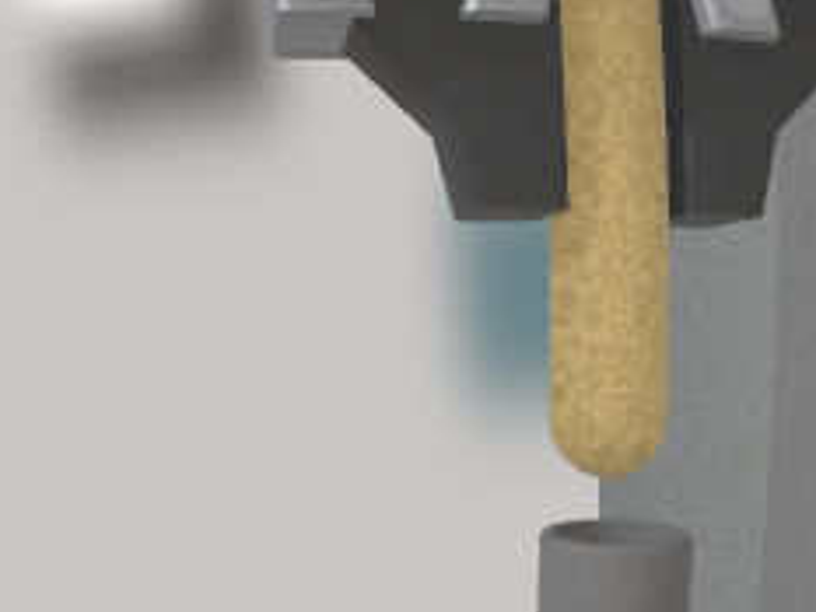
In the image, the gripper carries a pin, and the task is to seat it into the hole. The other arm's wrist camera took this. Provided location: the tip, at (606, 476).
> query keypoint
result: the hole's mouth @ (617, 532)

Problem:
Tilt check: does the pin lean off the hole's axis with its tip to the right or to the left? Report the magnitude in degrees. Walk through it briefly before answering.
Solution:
Tip at (606, 476)
30 mm back along its center line: (606, 140)
If it were straight, that would be at (605, 140)
The difference has a component of 1.1 px to the right
At about 11.1 px/mm, that's 1.1 / 11.1 = 0.1 mm
Its tail end leans asin(0.1 / 30) = 0° that way
=> 0°
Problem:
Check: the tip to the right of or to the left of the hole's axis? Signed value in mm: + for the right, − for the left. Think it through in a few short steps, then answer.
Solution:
Tip at (606, 476), hole at (617, 532)
Gap along the axis ≈ 4.5 mm
Pushed straight in, it lands at (604, 525)
Its miss has a component of 12.4 px to the left
Scale that way ≈ 11.13 px/mm
Offset = 12.4 / 11.13 = 1.1 mm
=> -1.1
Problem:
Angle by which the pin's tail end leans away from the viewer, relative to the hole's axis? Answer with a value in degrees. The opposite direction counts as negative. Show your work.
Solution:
Tip at (606, 476)
30 mm back along its center line: (606, 140)
If it were straight, that would be at (605, 140)
The difference has a component of 0.1 px toward the viewer
At about 1.9 px/mm, that's 0.1 / 1.9 = 0.1 mm
Its tail end leans asin(0.1 / 30) = 0° that way
=> 0
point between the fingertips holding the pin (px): (606, 217)
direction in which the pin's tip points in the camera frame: [0.00, 1.00, 0.08]
